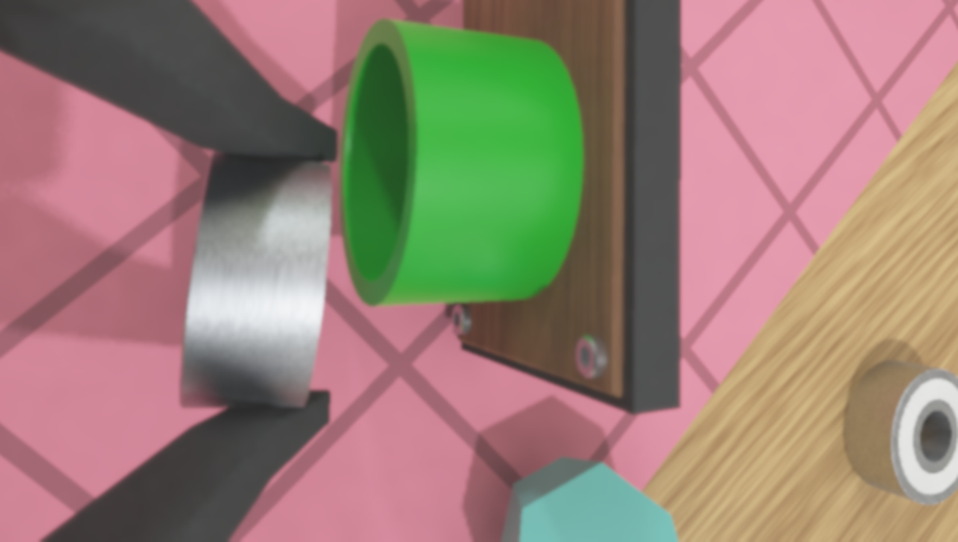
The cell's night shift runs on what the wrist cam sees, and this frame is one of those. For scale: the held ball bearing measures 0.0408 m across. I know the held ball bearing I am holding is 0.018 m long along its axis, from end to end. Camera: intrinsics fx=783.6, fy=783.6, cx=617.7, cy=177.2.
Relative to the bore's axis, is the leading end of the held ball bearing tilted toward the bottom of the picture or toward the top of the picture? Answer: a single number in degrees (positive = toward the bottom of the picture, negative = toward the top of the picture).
4

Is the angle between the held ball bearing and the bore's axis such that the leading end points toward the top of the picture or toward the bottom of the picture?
down

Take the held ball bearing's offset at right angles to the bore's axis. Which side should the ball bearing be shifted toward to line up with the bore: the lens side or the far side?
the lens side

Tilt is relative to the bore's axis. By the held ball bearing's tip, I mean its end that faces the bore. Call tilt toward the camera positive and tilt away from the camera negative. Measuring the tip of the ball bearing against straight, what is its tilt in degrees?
+7°

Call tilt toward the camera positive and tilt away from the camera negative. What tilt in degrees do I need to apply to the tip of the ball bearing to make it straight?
-7°

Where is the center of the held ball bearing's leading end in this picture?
[314, 282]

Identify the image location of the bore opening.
[372, 162]

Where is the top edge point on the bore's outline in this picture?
[375, 45]

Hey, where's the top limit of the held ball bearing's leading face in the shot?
[327, 163]

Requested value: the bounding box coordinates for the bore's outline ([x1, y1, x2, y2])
[343, 43, 408, 281]

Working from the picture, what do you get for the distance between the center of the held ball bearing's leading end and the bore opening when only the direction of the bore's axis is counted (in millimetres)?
8.2

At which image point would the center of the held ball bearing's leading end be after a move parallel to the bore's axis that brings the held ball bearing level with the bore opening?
[364, 280]
